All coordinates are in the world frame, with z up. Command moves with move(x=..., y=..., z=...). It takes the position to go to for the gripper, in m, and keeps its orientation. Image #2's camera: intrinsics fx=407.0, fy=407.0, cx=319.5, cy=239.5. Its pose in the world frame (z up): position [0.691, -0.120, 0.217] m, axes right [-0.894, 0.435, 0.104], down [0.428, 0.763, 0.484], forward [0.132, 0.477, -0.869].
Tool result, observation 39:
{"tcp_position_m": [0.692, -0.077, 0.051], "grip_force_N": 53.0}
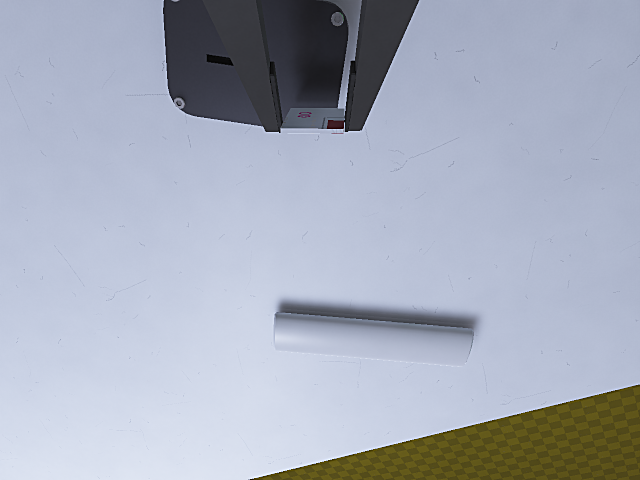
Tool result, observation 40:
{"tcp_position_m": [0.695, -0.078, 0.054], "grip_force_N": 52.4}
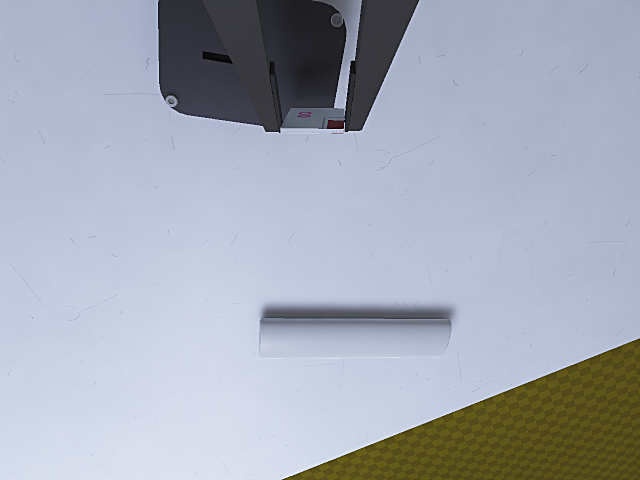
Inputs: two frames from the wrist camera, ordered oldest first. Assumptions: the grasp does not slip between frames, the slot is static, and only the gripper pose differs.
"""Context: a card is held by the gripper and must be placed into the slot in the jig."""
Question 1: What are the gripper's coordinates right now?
[0.695, -0.078, 0.054]

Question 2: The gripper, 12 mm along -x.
move(x=0.683, y=-0.078, z=0.054)

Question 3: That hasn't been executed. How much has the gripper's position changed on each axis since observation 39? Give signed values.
[0.003, -0.001, 0.003]
